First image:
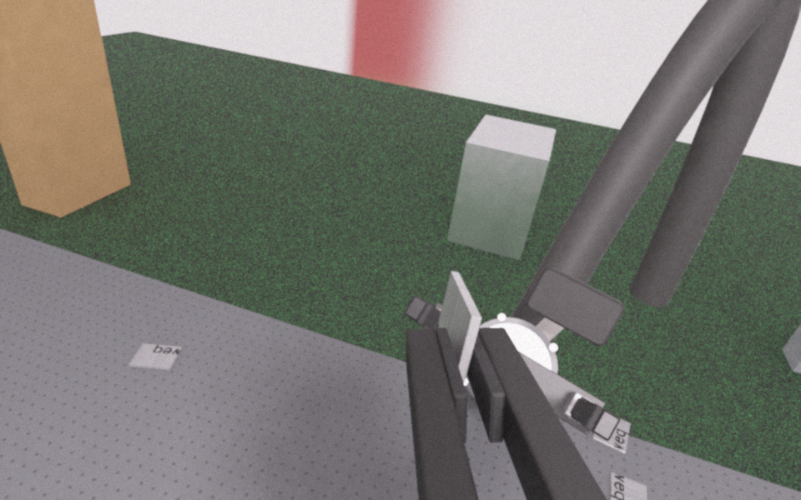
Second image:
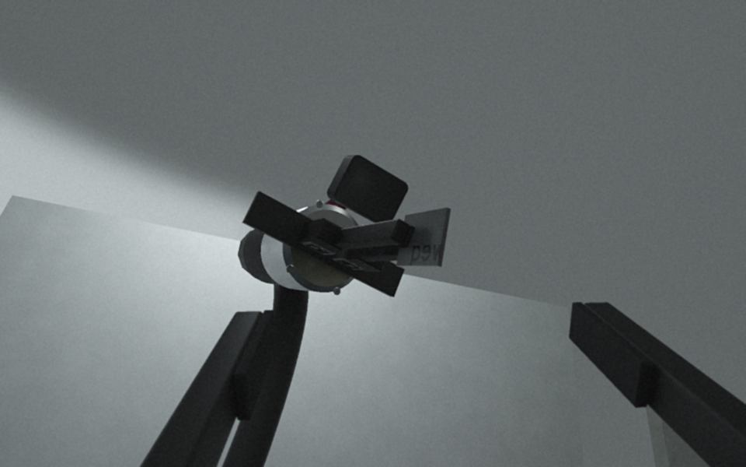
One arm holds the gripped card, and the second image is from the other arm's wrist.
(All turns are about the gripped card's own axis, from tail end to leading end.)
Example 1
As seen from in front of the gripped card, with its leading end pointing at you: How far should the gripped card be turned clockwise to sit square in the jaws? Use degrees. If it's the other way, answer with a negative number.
13
